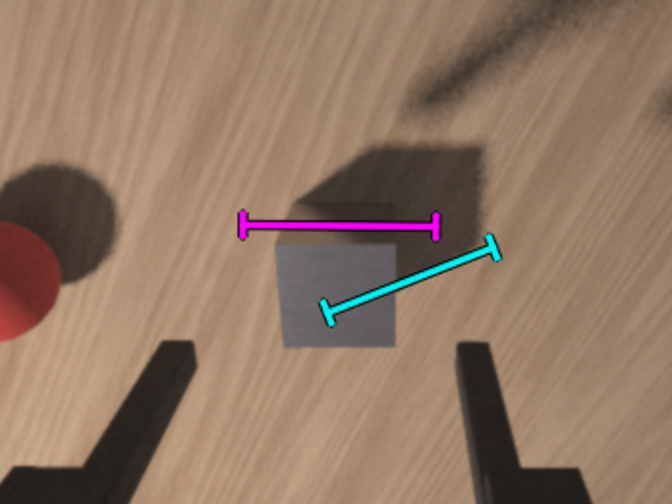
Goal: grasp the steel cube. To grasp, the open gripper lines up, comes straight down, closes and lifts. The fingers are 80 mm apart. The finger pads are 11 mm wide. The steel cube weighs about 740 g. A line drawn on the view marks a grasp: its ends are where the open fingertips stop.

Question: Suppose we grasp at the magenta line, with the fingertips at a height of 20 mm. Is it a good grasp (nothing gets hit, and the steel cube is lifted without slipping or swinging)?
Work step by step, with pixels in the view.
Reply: Open fingertips: (242, 225) and (435, 226)
Way in: clear.
The fingers overlap it by 25 mm from their tips.
Width at the pads: 45 mm
Once gripped, the pads press on it head-on.
Weight: about 740 g
Center of mass: (341, 271), 21 mm horizontally from the middle of where it's gripped
The pads can hold that.
Answer: Yes
